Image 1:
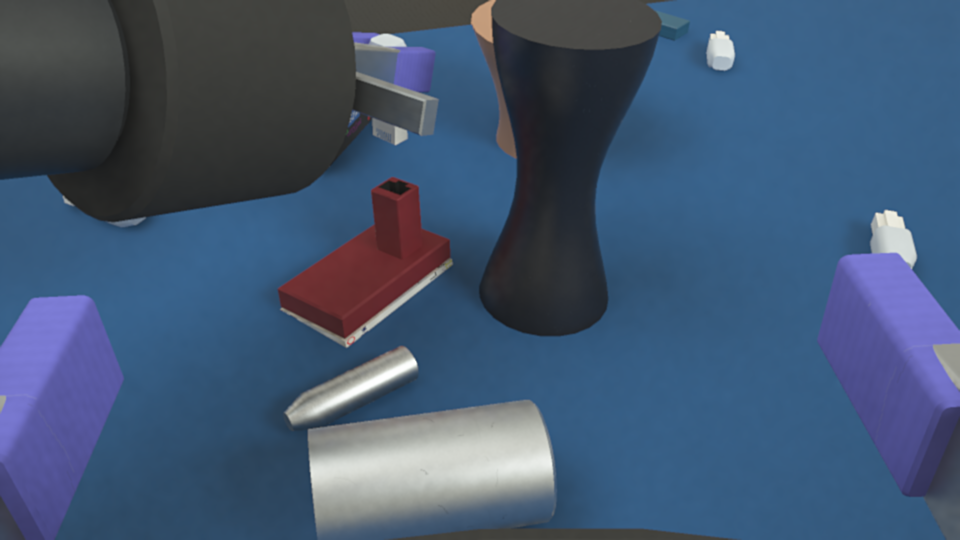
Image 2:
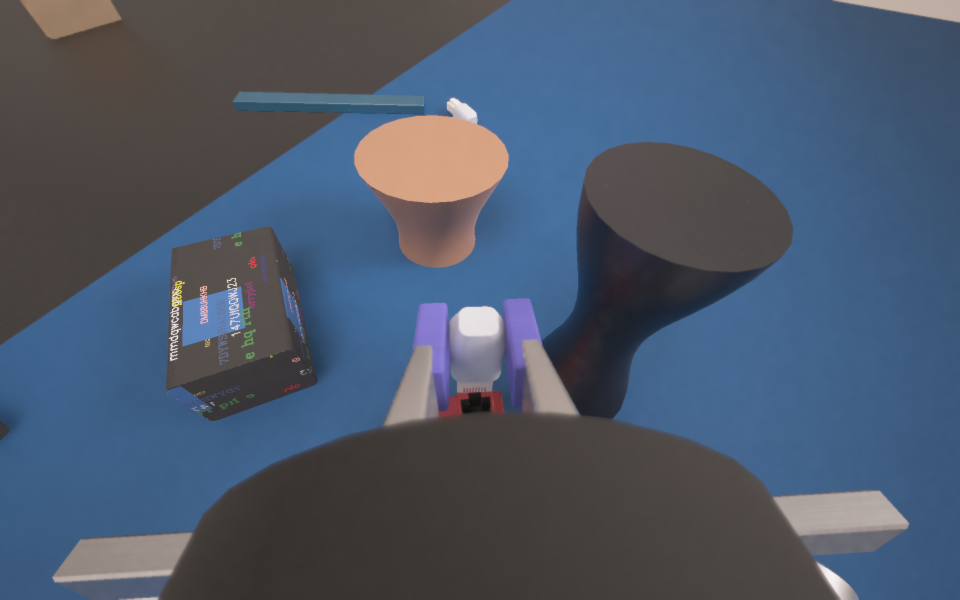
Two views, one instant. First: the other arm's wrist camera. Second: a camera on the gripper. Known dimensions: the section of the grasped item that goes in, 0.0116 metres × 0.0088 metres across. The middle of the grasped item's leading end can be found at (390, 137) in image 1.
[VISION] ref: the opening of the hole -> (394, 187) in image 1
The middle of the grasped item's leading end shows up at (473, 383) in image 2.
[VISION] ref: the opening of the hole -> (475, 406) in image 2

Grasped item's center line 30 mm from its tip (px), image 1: (387, 63)
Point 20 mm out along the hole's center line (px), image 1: (390, 142)
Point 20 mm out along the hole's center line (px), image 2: (474, 385)
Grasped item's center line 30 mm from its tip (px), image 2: (477, 337)
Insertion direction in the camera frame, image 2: [0.02, 0.59, 0.80]
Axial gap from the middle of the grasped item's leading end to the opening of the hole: 21.9 mm
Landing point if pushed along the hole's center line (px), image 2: (475, 406)
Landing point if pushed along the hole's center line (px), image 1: (394, 187)
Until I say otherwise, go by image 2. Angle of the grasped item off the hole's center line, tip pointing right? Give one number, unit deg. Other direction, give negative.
-4
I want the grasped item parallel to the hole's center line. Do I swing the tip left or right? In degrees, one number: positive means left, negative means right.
-4
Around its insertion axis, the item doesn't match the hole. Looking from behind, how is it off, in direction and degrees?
Clockwise by 3°
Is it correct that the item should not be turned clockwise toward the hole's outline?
Yes
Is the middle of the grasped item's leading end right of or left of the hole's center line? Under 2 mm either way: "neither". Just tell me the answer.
neither
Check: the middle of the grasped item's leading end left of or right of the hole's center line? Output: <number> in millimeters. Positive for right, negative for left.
0.0
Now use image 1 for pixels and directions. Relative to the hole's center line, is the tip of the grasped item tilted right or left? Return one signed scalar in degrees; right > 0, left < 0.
-3
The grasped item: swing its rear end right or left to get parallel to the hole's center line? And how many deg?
Left, 3°
